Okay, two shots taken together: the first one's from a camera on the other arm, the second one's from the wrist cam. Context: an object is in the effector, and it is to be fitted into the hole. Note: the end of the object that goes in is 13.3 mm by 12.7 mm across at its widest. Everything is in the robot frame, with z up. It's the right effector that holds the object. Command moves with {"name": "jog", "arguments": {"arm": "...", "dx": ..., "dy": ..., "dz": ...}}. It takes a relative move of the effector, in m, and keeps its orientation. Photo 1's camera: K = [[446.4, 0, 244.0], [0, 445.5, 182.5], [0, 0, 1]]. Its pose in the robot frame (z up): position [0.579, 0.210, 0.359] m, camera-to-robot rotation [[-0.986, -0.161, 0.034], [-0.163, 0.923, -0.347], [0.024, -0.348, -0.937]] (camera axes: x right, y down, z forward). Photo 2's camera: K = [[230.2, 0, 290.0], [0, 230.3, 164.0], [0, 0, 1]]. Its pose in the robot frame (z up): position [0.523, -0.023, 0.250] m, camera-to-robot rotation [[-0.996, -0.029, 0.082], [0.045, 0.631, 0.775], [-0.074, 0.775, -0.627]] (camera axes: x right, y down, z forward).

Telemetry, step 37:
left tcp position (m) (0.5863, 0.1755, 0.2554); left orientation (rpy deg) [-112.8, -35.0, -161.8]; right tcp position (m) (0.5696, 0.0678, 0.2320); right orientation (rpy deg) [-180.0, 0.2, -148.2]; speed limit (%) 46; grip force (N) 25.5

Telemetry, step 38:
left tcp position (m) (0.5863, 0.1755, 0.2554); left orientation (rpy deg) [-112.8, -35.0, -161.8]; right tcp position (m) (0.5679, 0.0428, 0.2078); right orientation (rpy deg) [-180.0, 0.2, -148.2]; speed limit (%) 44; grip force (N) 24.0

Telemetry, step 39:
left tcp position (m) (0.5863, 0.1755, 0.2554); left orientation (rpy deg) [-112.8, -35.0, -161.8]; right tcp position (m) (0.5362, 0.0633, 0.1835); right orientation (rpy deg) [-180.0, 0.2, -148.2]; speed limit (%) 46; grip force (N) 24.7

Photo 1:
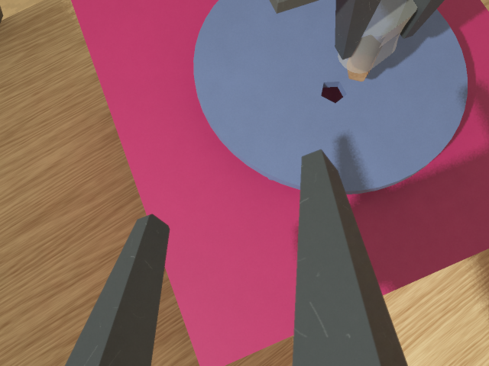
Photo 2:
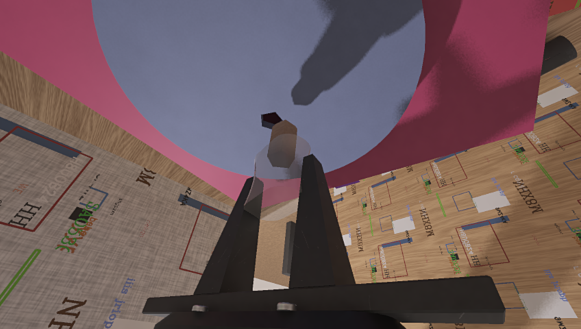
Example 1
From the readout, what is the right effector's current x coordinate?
0.5362

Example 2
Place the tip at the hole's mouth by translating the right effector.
{"name": "jog", "arguments": {"arm": "right", "dx": 0.0097, "dy": 0.0058, "dz": -0.0117}}

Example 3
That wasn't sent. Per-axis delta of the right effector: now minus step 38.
(-0.0317, 0.0205, -0.0243)
